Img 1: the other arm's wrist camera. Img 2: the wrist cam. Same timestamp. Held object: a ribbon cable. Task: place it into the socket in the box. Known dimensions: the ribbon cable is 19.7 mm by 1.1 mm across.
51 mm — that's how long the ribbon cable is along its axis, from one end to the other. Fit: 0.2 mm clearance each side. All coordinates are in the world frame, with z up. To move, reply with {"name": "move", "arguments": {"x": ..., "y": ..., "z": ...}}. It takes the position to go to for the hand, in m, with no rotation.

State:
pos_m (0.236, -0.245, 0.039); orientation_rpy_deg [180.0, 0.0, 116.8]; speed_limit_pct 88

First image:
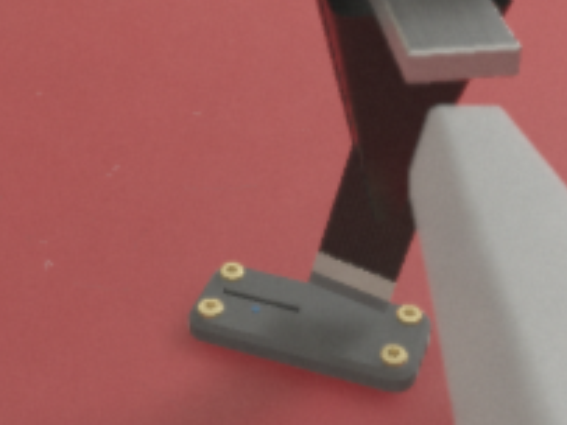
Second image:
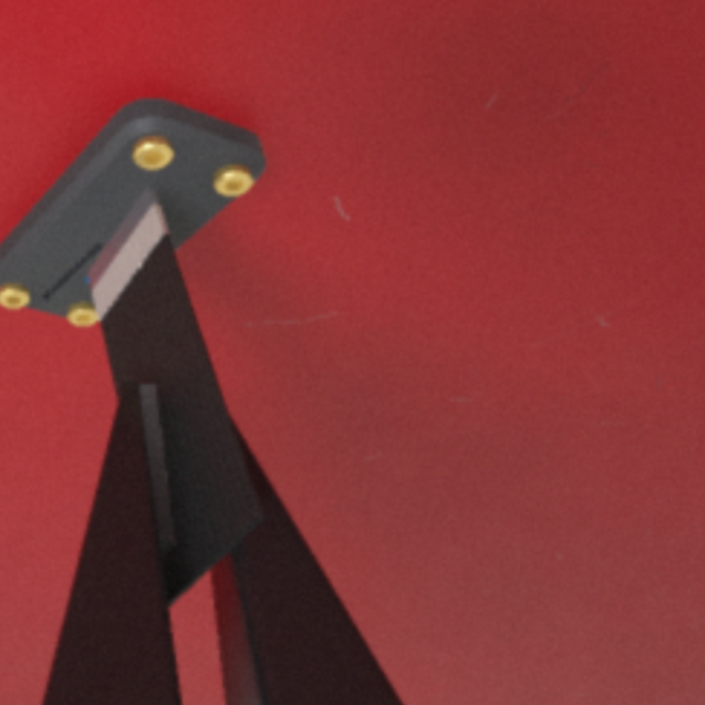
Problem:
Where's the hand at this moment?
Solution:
(0.236, -0.245, 0.039)

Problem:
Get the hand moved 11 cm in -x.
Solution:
{"name": "move", "arguments": {"x": 0.126, "y": -0.245, "z": 0.039}}
